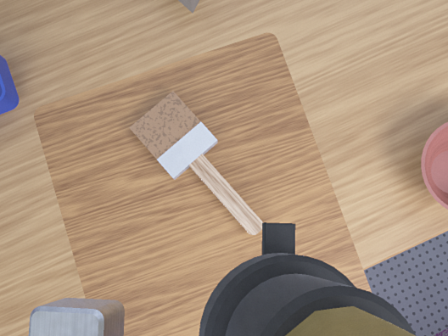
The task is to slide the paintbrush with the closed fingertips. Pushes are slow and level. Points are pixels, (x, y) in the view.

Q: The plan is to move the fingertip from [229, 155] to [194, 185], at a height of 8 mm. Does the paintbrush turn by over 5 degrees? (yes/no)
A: yes
